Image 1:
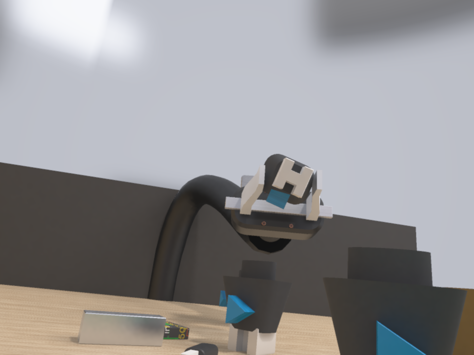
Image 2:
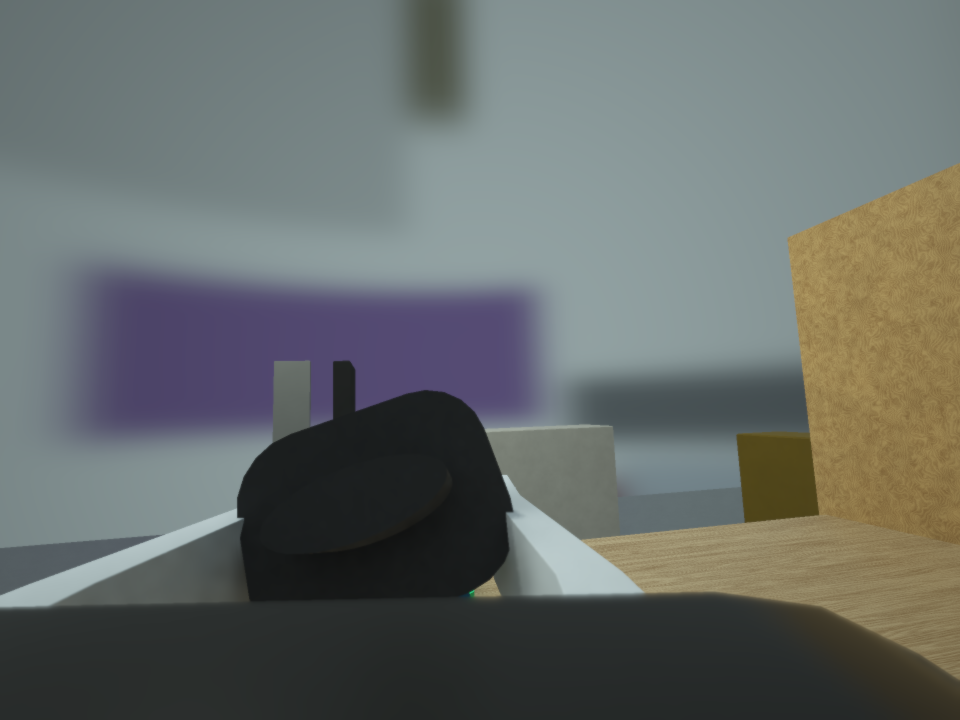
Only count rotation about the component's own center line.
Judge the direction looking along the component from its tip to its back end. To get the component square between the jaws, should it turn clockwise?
No

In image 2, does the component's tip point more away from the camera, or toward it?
Away

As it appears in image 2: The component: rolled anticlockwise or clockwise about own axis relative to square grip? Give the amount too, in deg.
19° anticlockwise

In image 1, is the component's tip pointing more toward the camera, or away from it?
Toward

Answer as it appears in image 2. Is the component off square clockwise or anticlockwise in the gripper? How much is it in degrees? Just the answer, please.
19° anticlockwise
